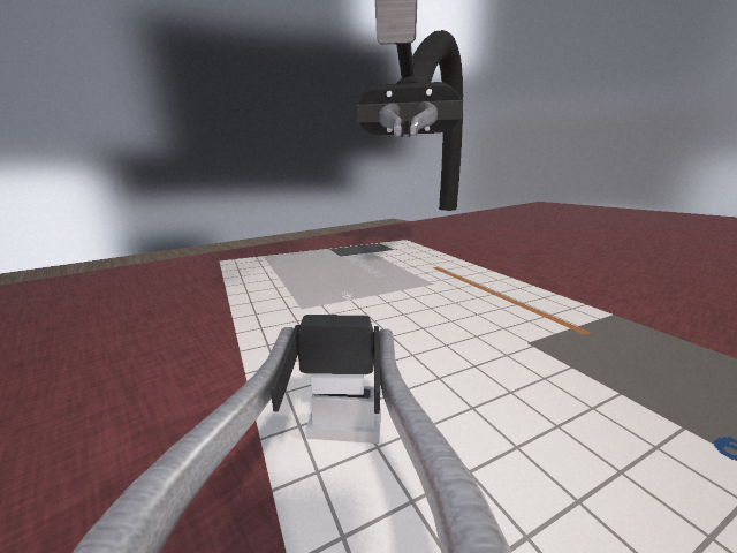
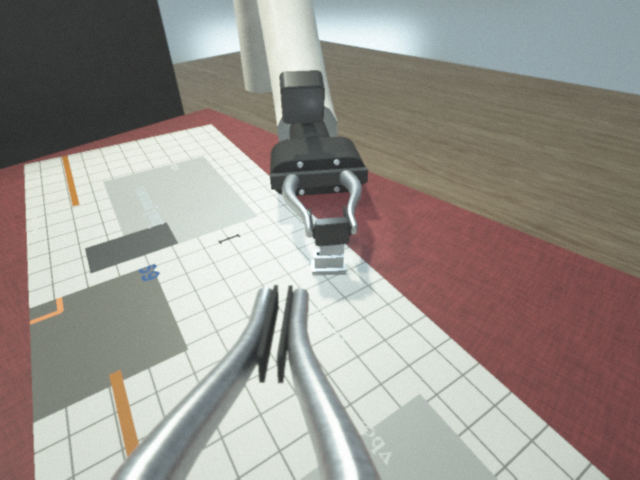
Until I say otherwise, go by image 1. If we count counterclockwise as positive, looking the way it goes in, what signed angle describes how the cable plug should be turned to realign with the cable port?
-5°
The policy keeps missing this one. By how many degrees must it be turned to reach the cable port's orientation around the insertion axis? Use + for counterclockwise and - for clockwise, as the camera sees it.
-5°
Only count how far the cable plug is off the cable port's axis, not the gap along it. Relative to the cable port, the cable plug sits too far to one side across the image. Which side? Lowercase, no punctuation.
left
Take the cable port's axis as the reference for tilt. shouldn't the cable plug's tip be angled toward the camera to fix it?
yes
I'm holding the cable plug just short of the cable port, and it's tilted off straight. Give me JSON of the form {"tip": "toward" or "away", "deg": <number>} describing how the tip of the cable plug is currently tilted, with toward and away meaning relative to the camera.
{"tip": "away", "deg": 4}
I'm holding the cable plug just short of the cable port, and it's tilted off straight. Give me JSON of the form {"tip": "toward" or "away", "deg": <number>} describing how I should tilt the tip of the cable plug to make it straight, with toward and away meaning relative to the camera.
{"tip": "toward", "deg": 4}
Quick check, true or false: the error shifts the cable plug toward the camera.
False
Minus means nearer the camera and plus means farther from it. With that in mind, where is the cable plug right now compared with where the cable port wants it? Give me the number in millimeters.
+1 mm
